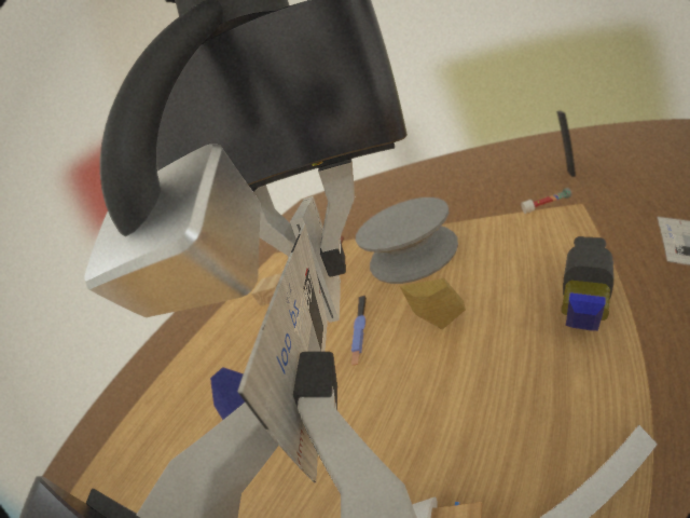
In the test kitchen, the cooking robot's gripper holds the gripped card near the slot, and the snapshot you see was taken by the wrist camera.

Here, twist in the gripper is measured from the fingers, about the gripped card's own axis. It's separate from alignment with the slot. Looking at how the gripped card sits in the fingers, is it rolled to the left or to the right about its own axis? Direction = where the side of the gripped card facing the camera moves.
Left

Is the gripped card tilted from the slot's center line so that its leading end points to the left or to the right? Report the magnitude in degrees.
0 degrees

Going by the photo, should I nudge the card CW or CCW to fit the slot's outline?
Nudge it 7° CCW.

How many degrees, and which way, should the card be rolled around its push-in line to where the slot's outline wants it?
7° counterclockwise.

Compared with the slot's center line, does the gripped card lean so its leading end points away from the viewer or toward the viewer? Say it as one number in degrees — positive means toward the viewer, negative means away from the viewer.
0
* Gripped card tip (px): [316, 275]
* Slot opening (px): [316, 275]
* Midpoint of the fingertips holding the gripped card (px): [300, 370]
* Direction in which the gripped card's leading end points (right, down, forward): [-0.01, -0.44, 0.90]
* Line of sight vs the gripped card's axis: 31 degrees
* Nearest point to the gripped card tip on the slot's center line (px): [316, 275]
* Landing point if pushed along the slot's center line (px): [316, 275]
